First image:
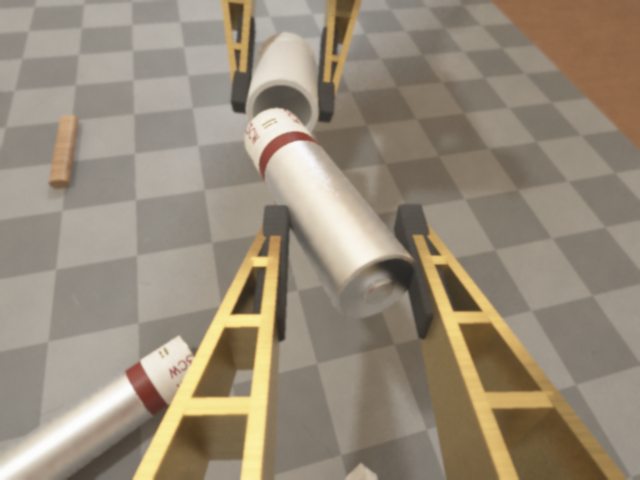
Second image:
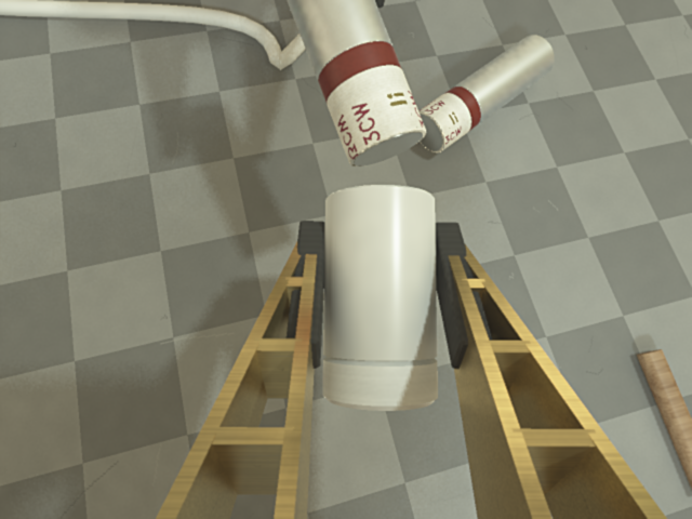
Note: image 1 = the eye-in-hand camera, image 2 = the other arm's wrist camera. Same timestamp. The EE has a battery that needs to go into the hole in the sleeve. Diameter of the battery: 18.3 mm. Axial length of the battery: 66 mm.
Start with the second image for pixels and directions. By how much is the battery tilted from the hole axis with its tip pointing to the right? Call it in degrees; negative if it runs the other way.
21

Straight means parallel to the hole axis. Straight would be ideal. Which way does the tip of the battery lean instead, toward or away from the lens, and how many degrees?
Away from the lens, 6°

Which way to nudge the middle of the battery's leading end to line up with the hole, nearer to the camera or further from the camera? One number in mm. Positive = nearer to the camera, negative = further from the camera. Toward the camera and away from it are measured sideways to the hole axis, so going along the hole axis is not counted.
1.8

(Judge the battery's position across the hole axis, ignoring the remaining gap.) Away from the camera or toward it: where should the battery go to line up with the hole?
Toward it

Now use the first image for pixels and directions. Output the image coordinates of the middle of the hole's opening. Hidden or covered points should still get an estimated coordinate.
(282, 113)

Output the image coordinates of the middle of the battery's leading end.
(273, 136)

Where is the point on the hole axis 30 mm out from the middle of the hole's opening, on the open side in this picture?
(277, 167)

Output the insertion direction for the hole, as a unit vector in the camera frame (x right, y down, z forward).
[-0.03, -0.71, 0.71]

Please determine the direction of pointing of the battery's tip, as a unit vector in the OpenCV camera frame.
[-0.39, -0.63, 0.67]

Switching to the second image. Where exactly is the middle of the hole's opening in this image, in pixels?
(379, 200)

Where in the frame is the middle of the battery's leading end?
(388, 150)

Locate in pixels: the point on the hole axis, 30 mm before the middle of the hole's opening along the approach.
(379, 70)

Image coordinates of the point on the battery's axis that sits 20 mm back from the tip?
(356, 68)

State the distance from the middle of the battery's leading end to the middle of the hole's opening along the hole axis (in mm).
11.9

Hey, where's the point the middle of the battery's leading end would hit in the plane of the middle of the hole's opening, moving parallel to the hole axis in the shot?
(388, 202)

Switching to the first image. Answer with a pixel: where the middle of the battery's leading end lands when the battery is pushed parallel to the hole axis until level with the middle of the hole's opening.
(275, 117)

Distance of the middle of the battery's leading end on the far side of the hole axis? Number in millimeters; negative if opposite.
1.7

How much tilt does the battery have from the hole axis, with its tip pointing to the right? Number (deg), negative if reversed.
-21

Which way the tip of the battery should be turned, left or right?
It should be turned to the right.
